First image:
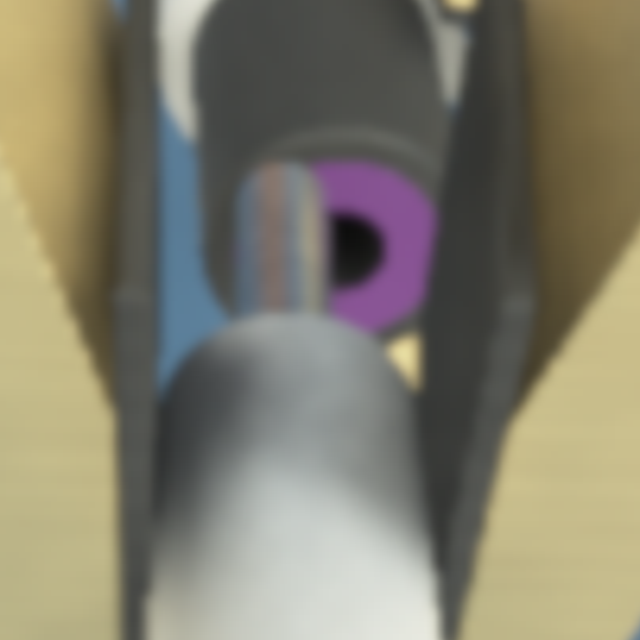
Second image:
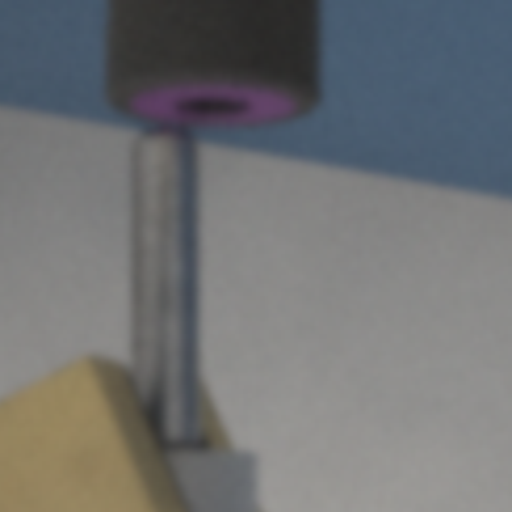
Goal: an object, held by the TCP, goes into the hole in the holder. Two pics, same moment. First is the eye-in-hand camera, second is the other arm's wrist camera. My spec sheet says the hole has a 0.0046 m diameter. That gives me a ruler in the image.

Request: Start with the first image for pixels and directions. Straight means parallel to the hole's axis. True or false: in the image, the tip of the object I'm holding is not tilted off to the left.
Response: True

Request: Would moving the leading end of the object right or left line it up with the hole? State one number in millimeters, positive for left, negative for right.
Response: -2.2

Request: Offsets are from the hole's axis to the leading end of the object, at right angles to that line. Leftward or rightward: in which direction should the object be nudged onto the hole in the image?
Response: Rightward

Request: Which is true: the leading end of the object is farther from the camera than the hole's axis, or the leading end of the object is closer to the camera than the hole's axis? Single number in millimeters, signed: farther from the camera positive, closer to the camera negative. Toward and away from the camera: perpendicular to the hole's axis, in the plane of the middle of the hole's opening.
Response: -3.9
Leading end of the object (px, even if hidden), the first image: (282, 194)
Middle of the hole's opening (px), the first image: (338, 251)
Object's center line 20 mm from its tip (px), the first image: (288, 450)
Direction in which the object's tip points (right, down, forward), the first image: [0.02, -0.61, 0.79]
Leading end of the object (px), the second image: (166, 131)
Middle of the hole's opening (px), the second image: (213, 105)
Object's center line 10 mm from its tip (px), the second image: (165, 305)
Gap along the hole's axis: 0.8 mm
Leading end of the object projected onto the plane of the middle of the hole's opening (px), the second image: (166, 118)
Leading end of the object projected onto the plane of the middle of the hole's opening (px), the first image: (281, 185)

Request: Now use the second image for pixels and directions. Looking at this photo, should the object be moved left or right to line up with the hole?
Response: It should be moved right.

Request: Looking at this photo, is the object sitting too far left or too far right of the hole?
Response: It's sitting too far left.

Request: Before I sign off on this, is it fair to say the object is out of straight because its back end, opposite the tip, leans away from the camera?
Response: Yes

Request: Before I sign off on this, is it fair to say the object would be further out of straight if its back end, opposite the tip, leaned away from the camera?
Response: Yes
